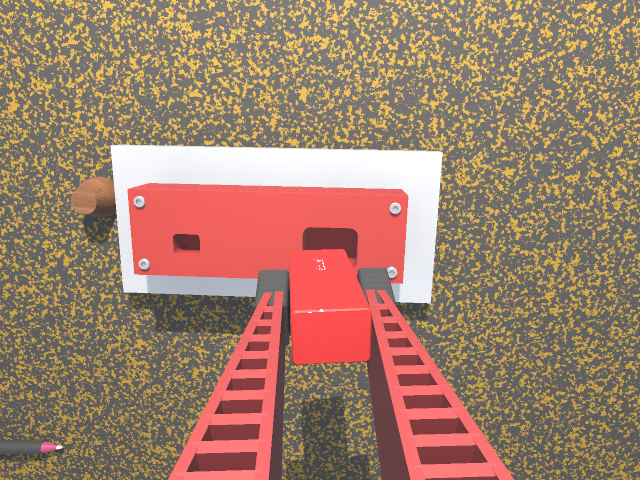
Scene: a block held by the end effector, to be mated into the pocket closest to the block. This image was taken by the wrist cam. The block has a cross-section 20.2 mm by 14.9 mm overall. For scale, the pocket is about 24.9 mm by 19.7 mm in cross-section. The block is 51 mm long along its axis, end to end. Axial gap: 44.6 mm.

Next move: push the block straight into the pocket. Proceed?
Not yet. Swing the block's rear end 7.4° to the left and 2.1° toward the top of the picture, pivoting on its tip. Shift the block 3.0 mm to the right and 4.1 mm toward the bottom of the picture. Then push it straight in.
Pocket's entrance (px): (330, 249)
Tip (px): (317, 269)
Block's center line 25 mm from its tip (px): (323, 296)
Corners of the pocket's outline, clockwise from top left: (302, 226), (358, 228), (356, 270), (302, 268)
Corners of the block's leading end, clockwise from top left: (288, 250), (345, 248), (345, 288), (289, 290)
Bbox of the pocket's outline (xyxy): [302, 226, 358, 270]
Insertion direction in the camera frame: [0.05, -0.23, 0.97]
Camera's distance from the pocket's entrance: 20.7 cm
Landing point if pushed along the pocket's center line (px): (323, 240)
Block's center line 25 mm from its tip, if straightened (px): (312, 294)
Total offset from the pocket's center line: 5.1 mm
